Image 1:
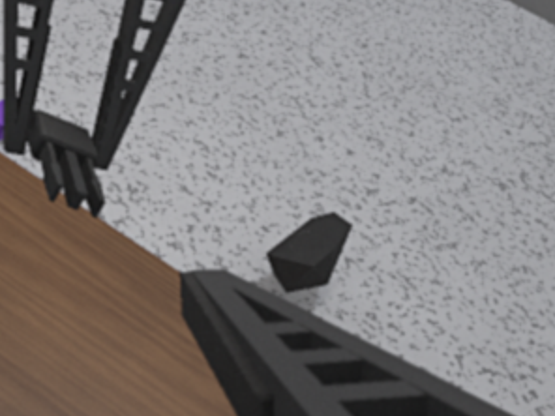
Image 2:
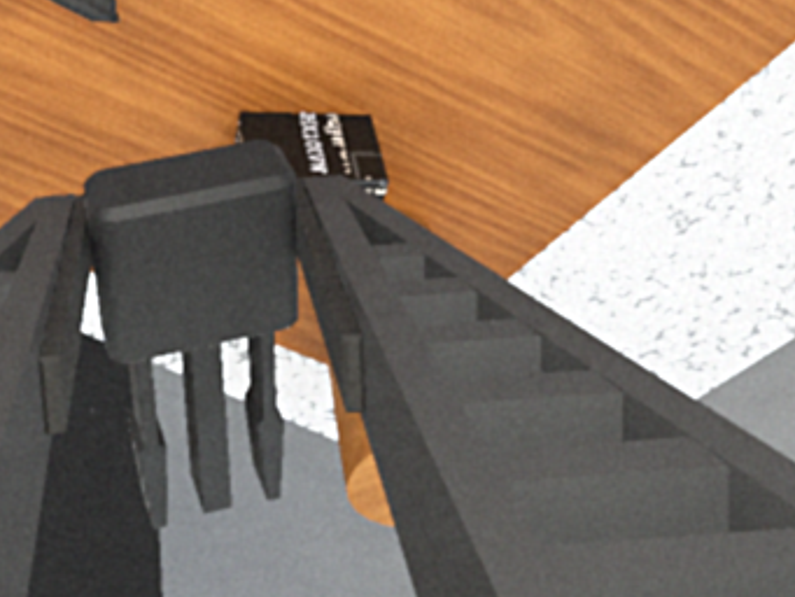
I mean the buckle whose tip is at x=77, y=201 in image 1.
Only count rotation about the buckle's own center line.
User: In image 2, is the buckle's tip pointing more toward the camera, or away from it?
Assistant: away
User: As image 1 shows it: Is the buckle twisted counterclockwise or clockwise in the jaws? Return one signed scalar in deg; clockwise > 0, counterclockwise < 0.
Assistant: 12
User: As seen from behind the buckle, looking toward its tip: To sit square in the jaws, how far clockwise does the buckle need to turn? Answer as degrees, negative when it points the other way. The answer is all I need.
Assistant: 12
